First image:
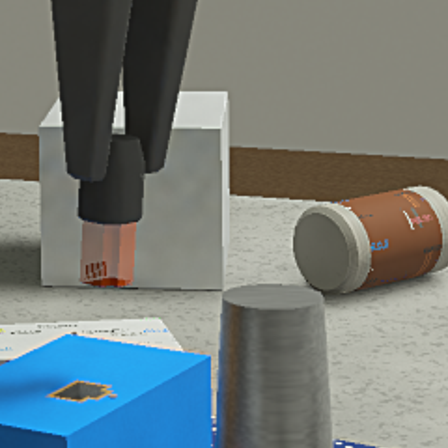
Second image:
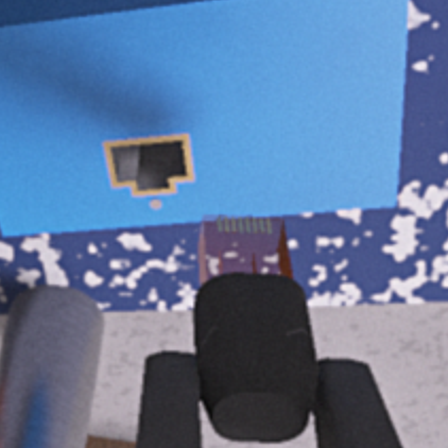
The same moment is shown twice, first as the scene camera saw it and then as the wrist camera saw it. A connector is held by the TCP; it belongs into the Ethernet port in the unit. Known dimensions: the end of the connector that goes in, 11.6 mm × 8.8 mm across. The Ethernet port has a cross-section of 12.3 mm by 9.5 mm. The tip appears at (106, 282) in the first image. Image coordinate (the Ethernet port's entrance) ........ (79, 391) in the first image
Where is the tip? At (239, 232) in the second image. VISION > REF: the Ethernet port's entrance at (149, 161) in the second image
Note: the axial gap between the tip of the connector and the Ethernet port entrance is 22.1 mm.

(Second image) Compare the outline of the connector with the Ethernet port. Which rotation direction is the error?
Clockwise
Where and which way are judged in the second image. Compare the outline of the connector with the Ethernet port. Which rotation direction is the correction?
Counterclockwise
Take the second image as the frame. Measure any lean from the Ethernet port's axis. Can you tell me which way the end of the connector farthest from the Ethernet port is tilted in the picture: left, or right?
Right
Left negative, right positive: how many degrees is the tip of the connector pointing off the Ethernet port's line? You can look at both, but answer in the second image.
-4°
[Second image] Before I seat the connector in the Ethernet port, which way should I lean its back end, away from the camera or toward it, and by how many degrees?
Toward the camera, by 2 degrees.
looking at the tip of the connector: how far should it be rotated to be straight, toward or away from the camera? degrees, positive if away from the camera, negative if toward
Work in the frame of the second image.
+2°
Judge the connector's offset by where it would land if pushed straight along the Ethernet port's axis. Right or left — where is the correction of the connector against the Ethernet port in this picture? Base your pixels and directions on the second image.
Left
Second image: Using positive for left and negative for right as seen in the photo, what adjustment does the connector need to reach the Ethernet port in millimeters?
+14.7 mm
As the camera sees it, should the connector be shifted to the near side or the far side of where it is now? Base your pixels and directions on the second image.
the far side
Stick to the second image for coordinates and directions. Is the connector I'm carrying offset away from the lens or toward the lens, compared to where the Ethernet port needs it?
It's offset toward the lens.
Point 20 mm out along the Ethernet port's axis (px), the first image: (77, 305)
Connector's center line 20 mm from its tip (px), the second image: (251, 331)
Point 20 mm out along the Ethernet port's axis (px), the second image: (140, 235)
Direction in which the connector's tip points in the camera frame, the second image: [0.04, -0.71, 0.70]
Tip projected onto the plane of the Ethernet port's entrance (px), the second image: (238, 149)
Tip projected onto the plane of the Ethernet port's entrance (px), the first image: (107, 374)
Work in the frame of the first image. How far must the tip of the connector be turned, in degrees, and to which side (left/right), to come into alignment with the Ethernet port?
4 degrees, right
